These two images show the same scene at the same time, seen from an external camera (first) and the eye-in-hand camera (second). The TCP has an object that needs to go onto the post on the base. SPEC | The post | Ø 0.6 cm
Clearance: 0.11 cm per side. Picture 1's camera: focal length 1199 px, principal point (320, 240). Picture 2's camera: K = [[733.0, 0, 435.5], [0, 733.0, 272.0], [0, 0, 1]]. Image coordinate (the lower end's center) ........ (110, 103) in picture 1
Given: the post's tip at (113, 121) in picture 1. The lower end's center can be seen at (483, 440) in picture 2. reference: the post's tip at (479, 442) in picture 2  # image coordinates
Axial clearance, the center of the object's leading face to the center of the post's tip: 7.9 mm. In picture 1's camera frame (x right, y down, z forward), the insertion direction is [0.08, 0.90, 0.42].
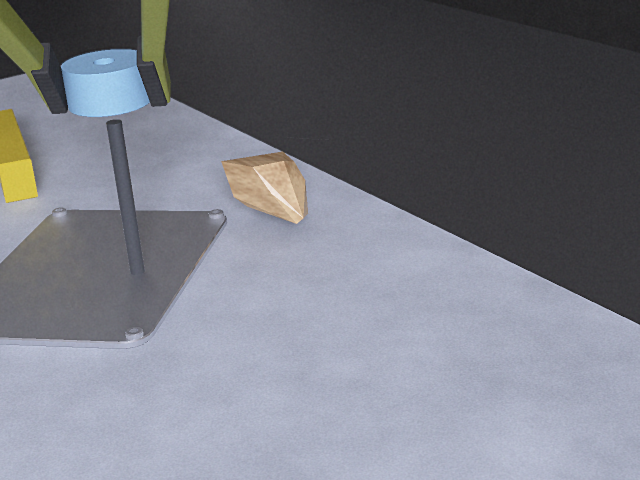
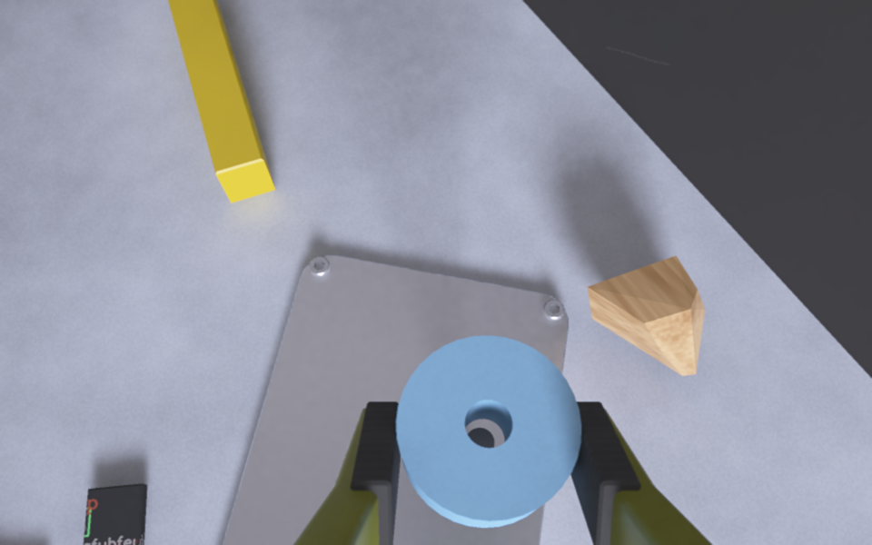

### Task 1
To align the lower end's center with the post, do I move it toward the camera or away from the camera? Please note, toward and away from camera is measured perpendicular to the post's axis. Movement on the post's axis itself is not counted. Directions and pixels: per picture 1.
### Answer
away
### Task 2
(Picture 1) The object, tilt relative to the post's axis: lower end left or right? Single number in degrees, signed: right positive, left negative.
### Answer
0
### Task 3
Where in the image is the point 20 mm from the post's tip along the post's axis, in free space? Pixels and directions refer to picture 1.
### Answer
(105, 71)
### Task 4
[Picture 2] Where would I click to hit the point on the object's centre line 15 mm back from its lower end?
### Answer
(488, 425)
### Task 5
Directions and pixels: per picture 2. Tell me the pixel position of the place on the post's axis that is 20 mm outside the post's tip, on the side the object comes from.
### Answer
(486, 422)
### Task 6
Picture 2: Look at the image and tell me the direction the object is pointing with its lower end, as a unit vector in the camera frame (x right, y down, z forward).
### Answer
[0.00, 0.39, 0.92]
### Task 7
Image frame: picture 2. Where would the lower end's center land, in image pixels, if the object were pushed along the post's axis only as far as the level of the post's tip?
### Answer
(480, 447)
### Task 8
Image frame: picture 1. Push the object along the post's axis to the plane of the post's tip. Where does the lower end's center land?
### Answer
(113, 122)
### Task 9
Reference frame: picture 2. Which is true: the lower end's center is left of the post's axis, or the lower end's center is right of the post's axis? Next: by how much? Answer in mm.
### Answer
right, 0.1 mm
